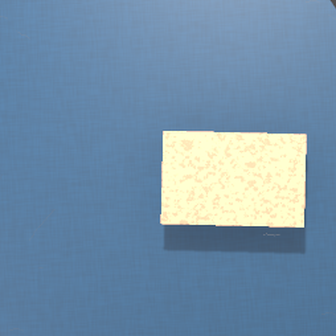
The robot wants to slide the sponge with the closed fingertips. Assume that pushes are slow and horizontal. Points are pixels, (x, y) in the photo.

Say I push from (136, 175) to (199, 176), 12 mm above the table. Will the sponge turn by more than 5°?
No.
